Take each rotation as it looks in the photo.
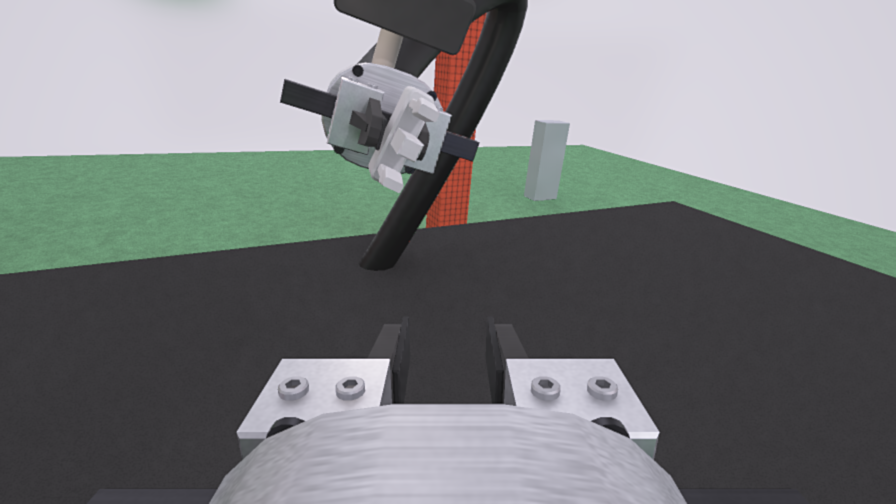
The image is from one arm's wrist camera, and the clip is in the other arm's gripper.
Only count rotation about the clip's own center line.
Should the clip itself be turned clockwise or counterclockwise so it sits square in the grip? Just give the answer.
counterclockwise

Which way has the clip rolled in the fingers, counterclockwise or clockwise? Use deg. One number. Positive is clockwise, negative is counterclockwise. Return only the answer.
10
